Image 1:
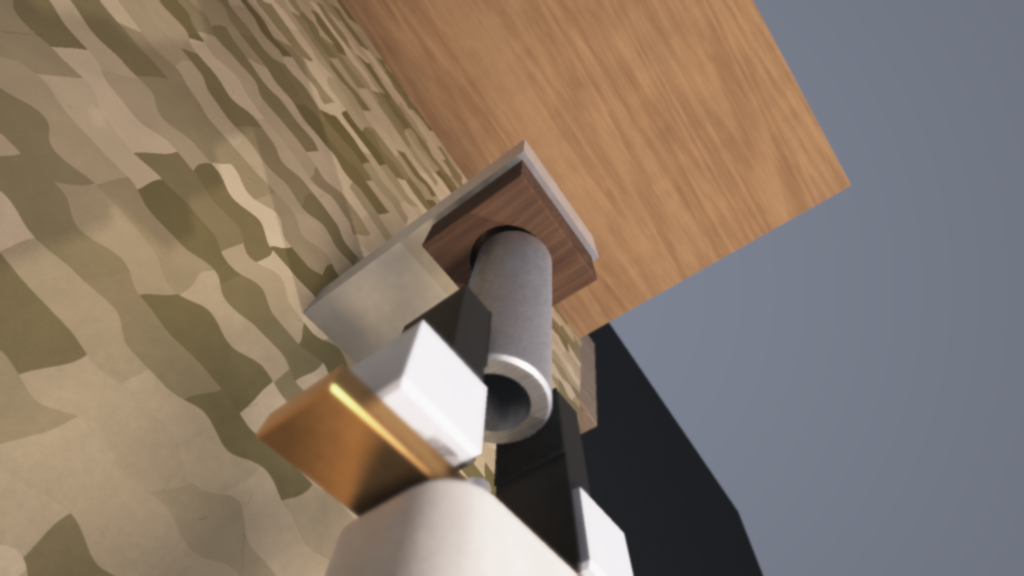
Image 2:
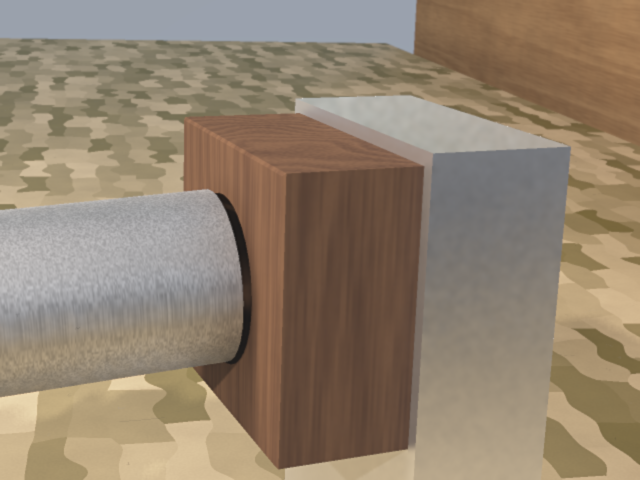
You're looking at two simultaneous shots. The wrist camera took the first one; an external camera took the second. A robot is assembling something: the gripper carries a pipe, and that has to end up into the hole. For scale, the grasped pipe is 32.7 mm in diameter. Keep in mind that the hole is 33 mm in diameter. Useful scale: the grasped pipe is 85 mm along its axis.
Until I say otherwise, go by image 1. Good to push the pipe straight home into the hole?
Not yet. Tilt the pipe's rear end 2 deg right, pivoting on its tip. Shift the pipe 3 mm left and 1 mm to the near side. Then slide it straight in.
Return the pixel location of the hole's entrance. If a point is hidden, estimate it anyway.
[507, 261]
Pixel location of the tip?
[514, 266]
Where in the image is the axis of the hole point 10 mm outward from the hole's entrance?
[506, 271]
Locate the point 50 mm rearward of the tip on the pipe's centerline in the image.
[503, 331]
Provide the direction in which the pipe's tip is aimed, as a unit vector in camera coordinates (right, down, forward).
[0.07, -0.48, 0.87]
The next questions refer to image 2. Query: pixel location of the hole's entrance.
[222, 278]
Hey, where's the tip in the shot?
[215, 275]
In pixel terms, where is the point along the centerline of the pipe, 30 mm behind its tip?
[54, 296]
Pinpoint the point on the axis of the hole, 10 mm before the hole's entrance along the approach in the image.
[172, 283]
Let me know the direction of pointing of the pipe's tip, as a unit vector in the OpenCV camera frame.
[0.92, -0.11, 0.37]
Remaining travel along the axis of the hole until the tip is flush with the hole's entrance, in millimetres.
2 mm
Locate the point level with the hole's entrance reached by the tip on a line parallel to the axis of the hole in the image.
[227, 274]
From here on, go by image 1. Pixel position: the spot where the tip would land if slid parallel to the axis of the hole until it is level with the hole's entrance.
[514, 263]
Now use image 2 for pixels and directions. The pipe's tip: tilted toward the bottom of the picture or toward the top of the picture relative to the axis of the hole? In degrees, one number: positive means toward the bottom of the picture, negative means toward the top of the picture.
-2
